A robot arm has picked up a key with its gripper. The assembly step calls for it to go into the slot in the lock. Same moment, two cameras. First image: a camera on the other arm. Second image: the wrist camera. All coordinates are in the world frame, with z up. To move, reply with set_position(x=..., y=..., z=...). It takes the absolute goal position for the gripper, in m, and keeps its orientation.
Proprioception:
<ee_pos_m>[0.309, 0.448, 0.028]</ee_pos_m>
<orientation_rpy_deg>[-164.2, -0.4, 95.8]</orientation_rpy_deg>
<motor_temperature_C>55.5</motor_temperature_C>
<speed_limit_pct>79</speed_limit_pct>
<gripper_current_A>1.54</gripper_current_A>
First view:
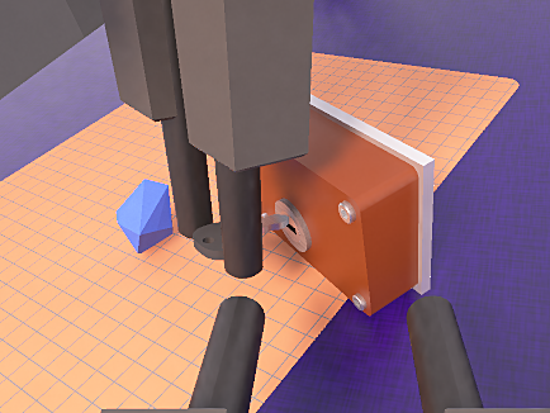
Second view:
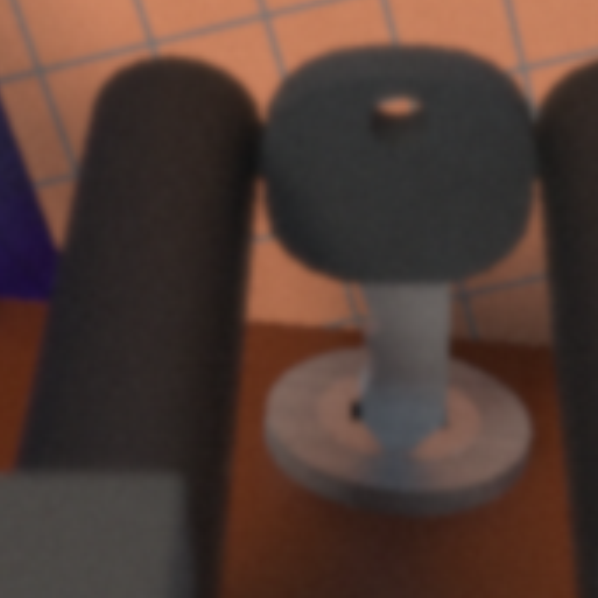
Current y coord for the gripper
0.448 m
